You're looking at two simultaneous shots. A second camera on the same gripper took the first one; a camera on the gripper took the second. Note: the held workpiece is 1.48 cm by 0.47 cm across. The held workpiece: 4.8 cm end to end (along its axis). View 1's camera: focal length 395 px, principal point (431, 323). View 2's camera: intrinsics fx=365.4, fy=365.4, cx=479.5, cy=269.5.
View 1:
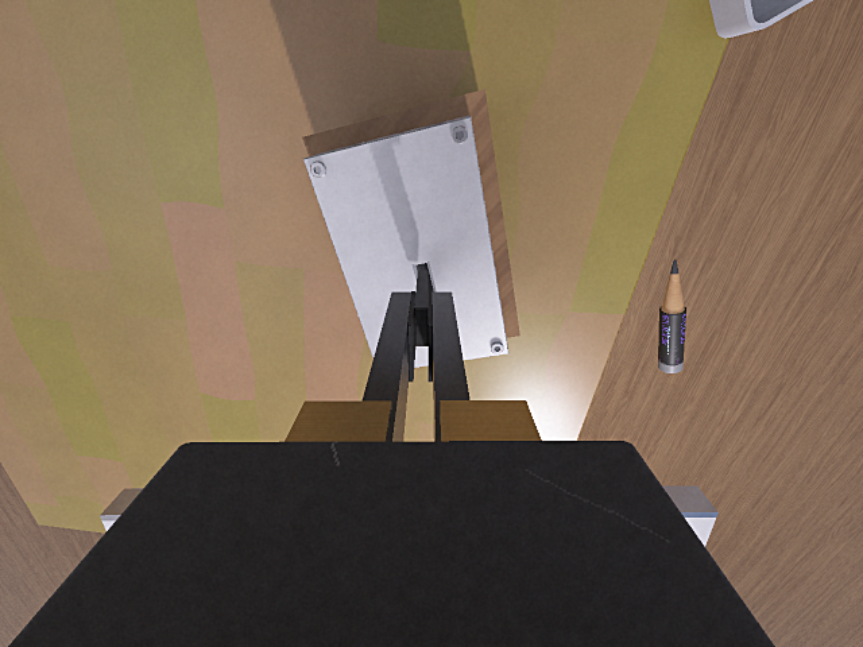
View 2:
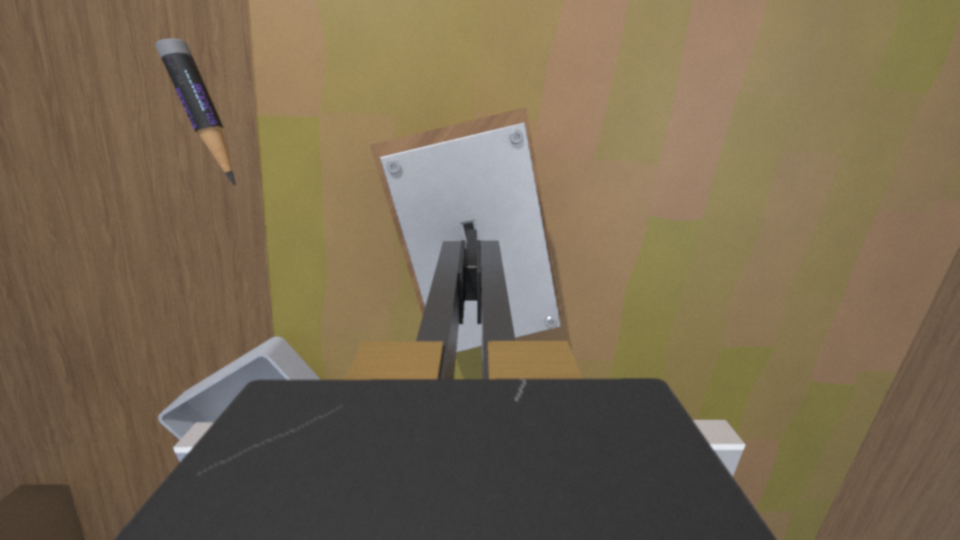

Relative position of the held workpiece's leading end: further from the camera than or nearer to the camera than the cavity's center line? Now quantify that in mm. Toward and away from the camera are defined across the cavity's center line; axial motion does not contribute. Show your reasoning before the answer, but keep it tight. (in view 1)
View 1: tip at (423, 285), cavity at (424, 280)
View 2: tip at (472, 243), cavity at (471, 237)
Let g be the gap along the axis, d the offset away from view 1's camera, and s the offset to the right in view 1
s ≈ -0.2 mm
In view 1 it looks 2.8 mm out along the axis: 0.39 g + 0.92 d = 2.8
In view 2 it looks 2.9 mm out along the axis: 0.22 g - 0.87 d - 0.43 s = 2.9
Solving: g = 9.3 mm, d = -0.9 mm
So: Nearer, 0.9 mm

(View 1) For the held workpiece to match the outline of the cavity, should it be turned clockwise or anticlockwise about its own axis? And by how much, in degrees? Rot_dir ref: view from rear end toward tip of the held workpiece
Anticlockwise, 13°

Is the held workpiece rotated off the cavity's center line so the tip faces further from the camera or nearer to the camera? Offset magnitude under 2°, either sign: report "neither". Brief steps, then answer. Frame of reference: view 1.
If it were straight, the held workpiece would be seen about 24° from end-on
It's seen about 18° from end-on
Its rear end leans 24 - 18 = 6° nearer to the camera, so its tip points further from the camera
So: Further

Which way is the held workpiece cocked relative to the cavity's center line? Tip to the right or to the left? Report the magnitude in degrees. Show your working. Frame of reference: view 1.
Tip at (423, 285)
30 mm back along its center line: (422, 309)
If it were straight, that would be at (416, 316)
The difference has a component of 4.1 px to the right
At about 2.57 px/mm, that's 4.1 / 2.57 = 1.6 mm
Its rear end leans asin(1.6 / 30) = 3° that way, so its tip points to the left
So: Left, 3°
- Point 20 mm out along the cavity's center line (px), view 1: (420, 297)
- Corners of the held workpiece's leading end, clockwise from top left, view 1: (418, 271), (427, 271), (427, 300), (419, 300)
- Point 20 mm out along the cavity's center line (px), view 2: (473, 247)
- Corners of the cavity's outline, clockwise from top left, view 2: (462, 224), (473, 222), (479, 250), (469, 253)
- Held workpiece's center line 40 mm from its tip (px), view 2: (471, 276)
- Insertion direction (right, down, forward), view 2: [-0.08, -0.30, 0.95]
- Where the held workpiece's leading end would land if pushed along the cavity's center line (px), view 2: (471, 239)
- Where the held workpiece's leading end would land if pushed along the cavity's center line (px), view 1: (424, 278)

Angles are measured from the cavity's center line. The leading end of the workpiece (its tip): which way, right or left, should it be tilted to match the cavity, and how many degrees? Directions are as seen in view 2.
Left, 4°

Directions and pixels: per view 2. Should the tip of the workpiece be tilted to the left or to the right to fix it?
The tip should be tilted to the left.
